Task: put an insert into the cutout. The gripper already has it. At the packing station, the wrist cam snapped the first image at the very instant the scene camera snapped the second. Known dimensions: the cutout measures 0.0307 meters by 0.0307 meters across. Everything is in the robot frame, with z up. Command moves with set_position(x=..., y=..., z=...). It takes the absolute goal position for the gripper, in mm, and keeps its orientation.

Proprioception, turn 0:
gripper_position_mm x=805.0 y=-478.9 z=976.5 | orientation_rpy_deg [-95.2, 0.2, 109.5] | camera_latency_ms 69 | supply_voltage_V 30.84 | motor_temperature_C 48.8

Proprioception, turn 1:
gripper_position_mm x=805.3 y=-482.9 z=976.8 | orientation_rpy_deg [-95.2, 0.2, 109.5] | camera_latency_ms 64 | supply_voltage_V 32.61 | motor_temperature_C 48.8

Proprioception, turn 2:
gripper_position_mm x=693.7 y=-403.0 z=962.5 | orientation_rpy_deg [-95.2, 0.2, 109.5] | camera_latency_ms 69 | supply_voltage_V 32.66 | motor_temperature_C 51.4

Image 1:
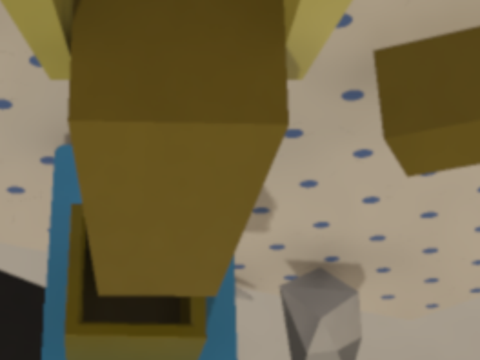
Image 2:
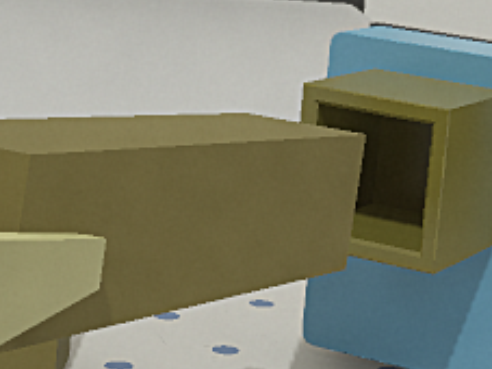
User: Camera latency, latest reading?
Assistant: 69 ms
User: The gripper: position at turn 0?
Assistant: x=805.0 y=-478.9 z=976.5
